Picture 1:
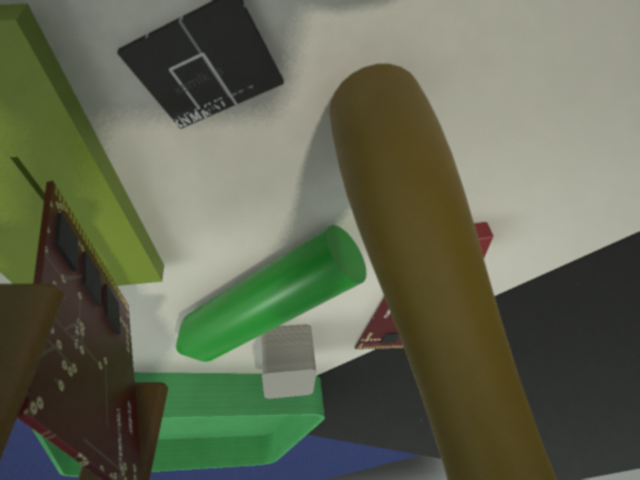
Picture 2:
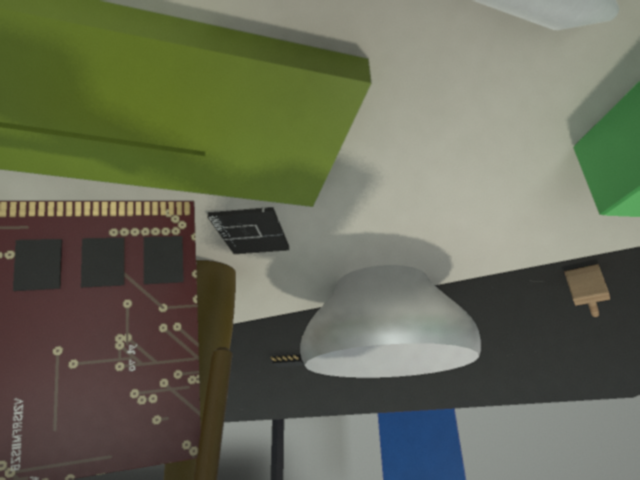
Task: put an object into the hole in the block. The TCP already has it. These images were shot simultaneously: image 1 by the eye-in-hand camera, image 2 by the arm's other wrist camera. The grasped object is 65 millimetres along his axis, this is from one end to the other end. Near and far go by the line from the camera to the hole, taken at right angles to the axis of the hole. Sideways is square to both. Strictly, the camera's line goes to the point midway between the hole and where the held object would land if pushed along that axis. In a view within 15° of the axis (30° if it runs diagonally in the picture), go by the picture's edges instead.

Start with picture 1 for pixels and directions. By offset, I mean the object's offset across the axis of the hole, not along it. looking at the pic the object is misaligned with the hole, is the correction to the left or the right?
to the left

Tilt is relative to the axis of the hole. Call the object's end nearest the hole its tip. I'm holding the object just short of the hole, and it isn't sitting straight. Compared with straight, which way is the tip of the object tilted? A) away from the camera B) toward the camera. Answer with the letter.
A

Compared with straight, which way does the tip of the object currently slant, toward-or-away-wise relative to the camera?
Away from the camera

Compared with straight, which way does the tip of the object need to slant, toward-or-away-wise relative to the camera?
Toward the camera

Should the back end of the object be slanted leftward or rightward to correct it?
It should be slanted leftward.

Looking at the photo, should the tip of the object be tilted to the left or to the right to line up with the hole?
To the right.
